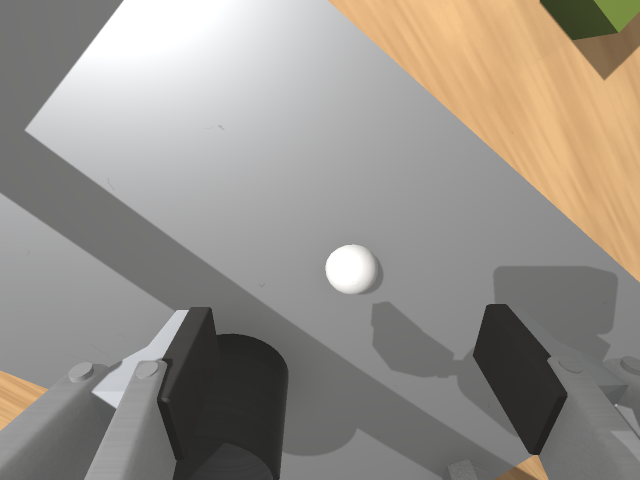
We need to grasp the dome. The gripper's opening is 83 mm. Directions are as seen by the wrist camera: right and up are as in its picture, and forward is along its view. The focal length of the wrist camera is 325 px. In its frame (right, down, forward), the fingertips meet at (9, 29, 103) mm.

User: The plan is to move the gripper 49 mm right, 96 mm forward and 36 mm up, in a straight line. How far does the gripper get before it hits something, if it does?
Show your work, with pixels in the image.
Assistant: Path of the gripper's tip: (348, 332) to (415, 228)
Height above the table: 109 mm to 7 mm
Nothing is in the way.
Answer: All the way

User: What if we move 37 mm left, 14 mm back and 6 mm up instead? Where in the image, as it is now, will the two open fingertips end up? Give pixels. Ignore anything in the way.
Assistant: (63, 325) and (369, 322)

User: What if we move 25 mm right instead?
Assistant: (294, 332) and (555, 330)

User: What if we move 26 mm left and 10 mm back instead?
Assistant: (114, 343) and (404, 340)
